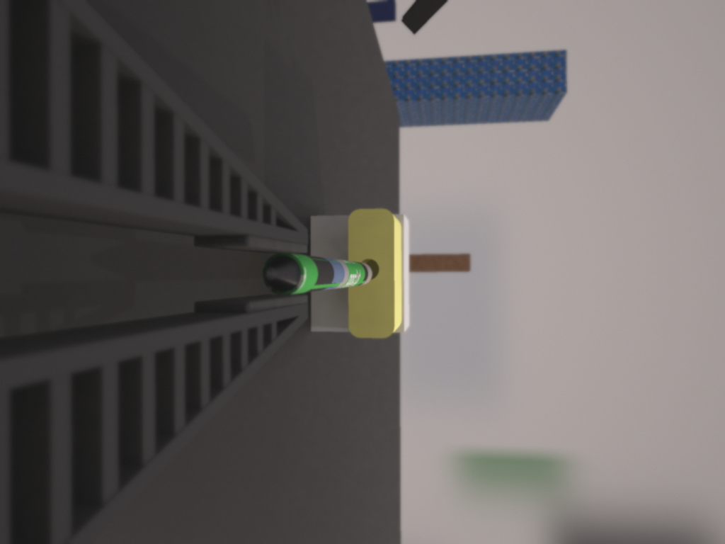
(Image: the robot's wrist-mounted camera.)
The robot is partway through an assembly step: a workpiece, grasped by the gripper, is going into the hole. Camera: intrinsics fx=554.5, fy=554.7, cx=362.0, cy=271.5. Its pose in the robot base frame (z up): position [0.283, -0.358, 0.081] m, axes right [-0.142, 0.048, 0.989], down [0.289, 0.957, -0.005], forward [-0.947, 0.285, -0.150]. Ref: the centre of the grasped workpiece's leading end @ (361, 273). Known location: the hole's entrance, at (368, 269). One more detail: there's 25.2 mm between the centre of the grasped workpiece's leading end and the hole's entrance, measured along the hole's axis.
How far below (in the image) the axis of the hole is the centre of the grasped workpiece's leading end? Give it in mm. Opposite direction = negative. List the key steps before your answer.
Leading end at (361, 273), hole at (368, 269)
Gap along the axis ≈ 25.2 mm
Pushed straight in, it lands at (368, 273)
Its miss has a component of 4.4 px down in the image
Scale that way ≈ 1.95 px/mm
Offset = 4.4 / 1.95 = 2.3 mm
Final answer: 2.3
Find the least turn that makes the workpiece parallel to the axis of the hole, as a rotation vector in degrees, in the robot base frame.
[0, 0, 0]
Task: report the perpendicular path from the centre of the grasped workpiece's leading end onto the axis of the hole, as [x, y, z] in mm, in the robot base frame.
[-0.7, -2.2, -0.1]
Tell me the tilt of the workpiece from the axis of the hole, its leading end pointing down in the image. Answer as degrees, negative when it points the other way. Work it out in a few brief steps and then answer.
Leading end at (361, 273)
50 mm back along its center line: (341, 273)
If it were straight, that would be at (341, 273)
The difference has a component of 0.2 px up in the image
At about 2.64 px/mm, that's 0.2 / 2.64 = 0.1 mm
Its tail end leans asin(0.1 / 50) = 0° that way
Final answer: 0
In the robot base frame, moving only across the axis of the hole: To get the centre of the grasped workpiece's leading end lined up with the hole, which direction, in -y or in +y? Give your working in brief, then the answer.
Move right ≈ -0.1 mm, along [0.00, 0.00, 1.00]
Move down in the image ≈ -2.3 mm, along [0.29, 0.96, 0.00]
y: -0.1 × 0.0 + -2.3 × 0.96 = -2.2 mm
Final answer: -y
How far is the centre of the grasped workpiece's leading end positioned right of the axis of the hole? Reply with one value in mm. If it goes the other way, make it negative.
0.1
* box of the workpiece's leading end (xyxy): [352, 264, 370, 282]
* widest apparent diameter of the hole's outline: 21 px
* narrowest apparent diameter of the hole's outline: 21 px
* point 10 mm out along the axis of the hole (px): (365, 269)
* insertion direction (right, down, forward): [0.15, 0.00, 0.99]
